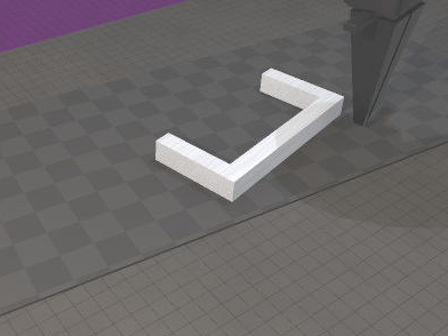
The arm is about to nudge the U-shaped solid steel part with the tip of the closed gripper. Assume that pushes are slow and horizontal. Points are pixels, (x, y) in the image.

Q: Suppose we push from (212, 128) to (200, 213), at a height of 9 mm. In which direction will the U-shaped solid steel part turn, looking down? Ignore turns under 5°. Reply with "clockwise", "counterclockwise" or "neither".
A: counterclockwise
